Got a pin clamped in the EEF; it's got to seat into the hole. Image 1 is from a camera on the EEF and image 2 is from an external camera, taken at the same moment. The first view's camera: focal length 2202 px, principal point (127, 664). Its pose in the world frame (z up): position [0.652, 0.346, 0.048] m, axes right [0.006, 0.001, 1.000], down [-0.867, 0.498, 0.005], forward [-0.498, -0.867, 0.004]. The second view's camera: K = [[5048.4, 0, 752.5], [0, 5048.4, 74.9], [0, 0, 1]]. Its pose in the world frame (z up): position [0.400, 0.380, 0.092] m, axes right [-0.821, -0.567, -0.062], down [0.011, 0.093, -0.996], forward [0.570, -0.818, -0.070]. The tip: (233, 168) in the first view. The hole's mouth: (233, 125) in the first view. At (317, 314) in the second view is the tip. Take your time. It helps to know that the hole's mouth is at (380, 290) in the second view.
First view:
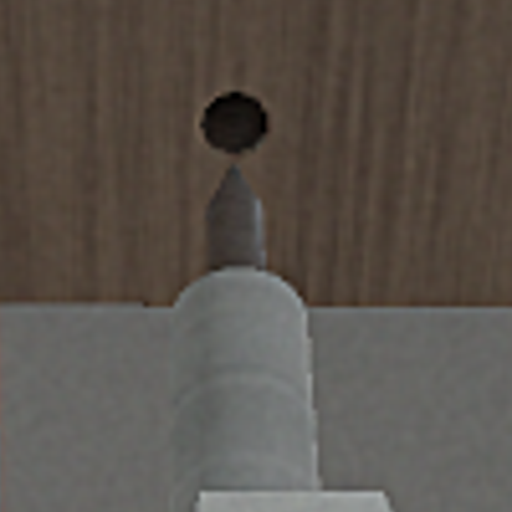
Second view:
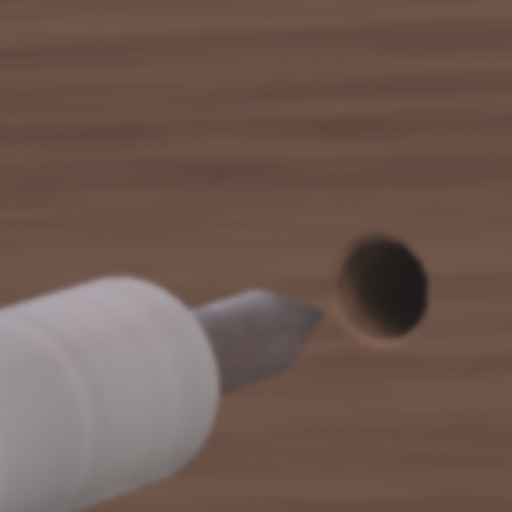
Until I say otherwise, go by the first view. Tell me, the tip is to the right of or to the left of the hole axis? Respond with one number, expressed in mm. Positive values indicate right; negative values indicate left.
0

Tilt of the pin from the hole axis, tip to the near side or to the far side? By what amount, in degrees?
near side, 2°

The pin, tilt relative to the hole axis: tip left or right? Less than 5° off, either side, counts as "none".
none

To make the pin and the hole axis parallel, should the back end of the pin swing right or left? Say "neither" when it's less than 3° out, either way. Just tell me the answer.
neither
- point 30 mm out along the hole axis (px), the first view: (246, 298)
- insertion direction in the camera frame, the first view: [0.00, -0.66, 0.75]
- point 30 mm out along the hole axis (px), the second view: (133, 359)
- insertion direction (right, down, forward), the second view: [0.39, -0.09, 0.92]
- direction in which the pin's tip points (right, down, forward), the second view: [0.35, -0.10, 0.93]
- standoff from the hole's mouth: 8 mm
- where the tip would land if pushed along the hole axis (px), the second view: (380, 296)
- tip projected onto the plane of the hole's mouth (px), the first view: (229, 125)
